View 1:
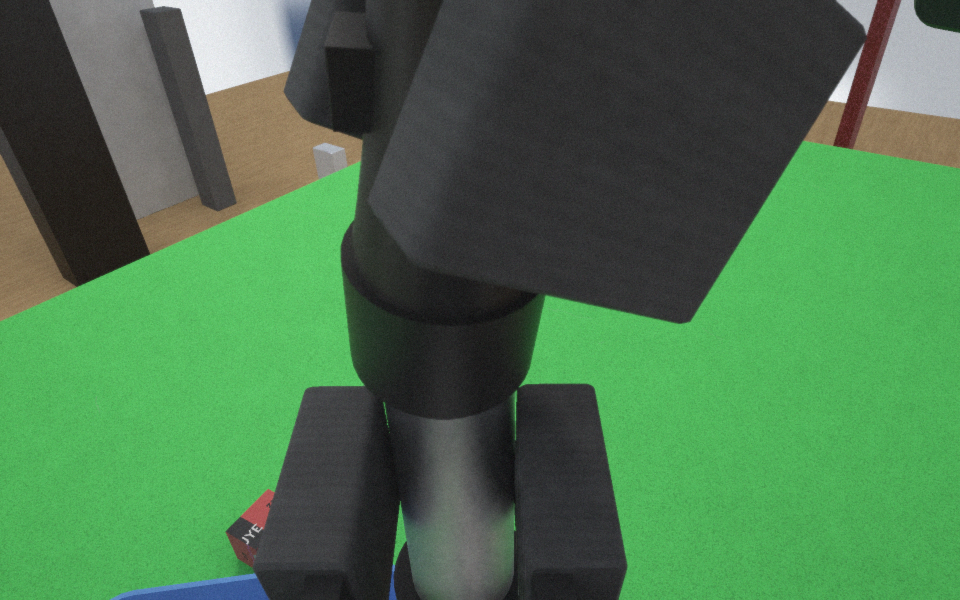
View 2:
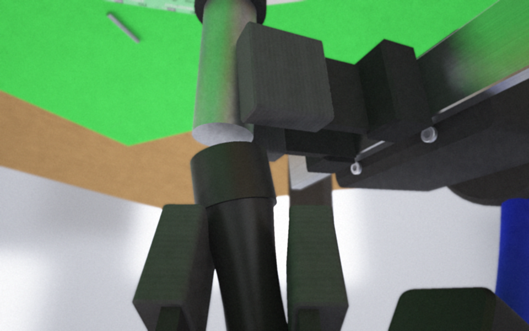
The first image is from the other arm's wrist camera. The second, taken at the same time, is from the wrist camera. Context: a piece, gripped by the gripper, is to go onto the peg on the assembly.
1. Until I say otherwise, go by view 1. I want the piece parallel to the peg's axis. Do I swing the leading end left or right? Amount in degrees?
Right, 5°

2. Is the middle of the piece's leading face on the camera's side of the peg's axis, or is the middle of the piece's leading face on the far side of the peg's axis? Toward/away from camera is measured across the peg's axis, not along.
Camera's side

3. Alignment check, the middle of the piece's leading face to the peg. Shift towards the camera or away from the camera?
Away

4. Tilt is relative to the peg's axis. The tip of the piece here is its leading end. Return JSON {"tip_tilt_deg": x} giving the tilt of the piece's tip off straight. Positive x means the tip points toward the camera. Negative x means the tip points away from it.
{"tip_tilt_deg": -11}
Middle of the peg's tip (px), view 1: (448, 370)
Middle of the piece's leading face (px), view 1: (442, 344)
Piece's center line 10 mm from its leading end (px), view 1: (445, 281)
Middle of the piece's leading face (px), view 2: (229, 158)
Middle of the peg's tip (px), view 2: (222, 136)
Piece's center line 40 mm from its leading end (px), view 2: (255, 318)
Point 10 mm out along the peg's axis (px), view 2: (220, 171)
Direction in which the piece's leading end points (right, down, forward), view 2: [-0.19, -0.91, 0.36]
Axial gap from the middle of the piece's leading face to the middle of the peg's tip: 6 mm
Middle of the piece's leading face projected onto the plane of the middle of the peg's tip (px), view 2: (230, 138)
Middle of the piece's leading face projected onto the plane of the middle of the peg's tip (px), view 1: (445, 382)
